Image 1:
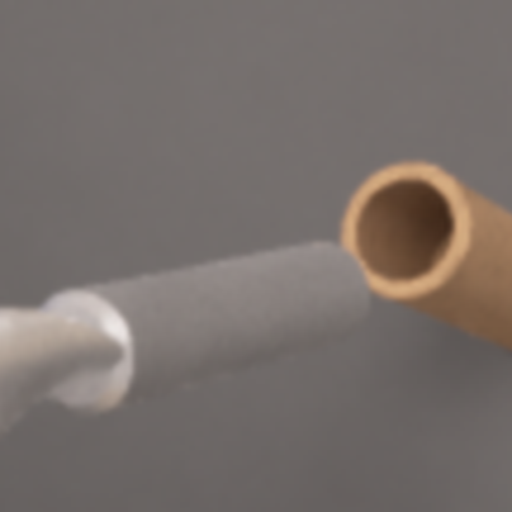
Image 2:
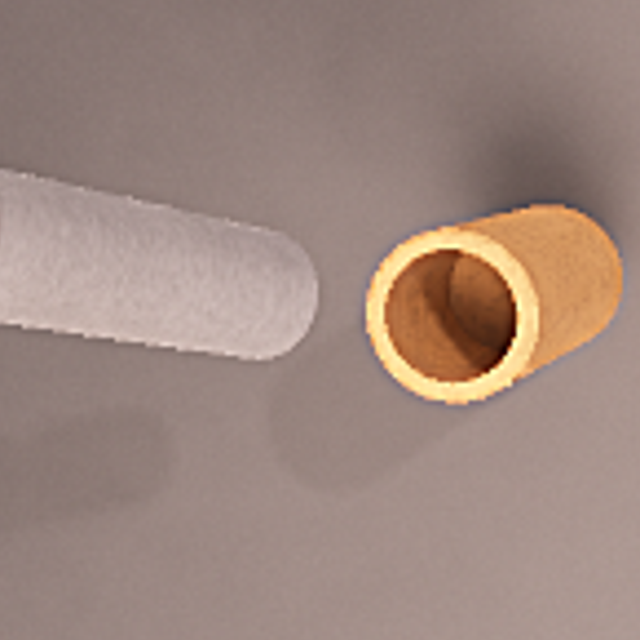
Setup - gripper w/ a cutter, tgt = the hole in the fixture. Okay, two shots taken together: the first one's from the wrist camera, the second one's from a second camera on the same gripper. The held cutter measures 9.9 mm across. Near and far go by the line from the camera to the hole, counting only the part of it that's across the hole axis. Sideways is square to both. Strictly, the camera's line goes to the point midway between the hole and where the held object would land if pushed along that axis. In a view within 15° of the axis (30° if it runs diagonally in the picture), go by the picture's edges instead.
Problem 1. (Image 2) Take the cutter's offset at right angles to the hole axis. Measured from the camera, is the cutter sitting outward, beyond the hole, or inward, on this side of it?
Outward
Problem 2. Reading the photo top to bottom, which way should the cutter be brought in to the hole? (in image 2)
Toward the bottom
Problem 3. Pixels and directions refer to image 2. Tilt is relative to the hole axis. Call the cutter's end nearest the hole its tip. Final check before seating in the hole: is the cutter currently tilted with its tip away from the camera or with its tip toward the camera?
It is tilted with its tip 9° toward the camera.
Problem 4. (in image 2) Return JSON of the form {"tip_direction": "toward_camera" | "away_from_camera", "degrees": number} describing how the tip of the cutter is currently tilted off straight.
{"tip_direction": "toward_camera", "degrees": 9}
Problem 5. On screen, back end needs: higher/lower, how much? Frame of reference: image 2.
Lower, 13°
